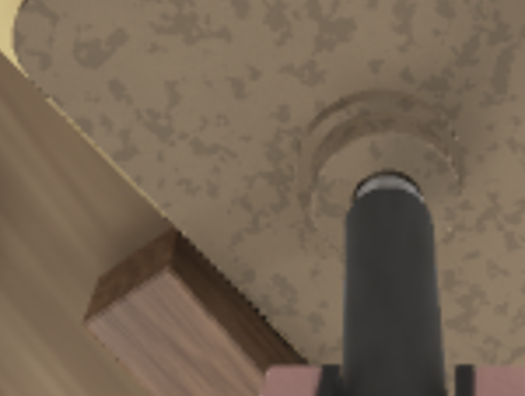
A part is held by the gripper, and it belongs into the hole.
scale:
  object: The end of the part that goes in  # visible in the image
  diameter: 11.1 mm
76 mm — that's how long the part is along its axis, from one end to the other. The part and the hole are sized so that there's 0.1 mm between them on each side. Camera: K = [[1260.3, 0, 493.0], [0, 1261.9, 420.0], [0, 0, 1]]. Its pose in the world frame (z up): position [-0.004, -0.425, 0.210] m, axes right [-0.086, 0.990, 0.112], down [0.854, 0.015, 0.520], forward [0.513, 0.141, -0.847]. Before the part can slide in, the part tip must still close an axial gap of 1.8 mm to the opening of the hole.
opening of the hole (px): (387, 203)
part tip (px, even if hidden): (388, 208)
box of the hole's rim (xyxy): [351, 170, 422, 234]
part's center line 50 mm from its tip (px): (394, 376)
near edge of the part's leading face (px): (380, 177)
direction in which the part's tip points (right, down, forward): [-0.08, -0.55, 0.83]
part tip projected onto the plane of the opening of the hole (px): (387, 203)

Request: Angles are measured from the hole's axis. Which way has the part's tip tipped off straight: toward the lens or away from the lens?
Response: Away from the lens, by 5.7°.

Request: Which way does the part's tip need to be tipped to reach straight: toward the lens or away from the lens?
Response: Toward the lens, by 5.7°.

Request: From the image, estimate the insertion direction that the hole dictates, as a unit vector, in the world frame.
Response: [-0.11, -0.09, -0.99]

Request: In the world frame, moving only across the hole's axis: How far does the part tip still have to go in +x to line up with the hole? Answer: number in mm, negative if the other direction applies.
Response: 0.0

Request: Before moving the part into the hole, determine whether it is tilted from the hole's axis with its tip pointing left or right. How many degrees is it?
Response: right, 5.1°

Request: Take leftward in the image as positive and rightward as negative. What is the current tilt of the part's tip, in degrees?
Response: -5.1°

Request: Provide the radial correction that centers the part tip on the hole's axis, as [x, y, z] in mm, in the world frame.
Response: [0.0, 0.0, 0.0]
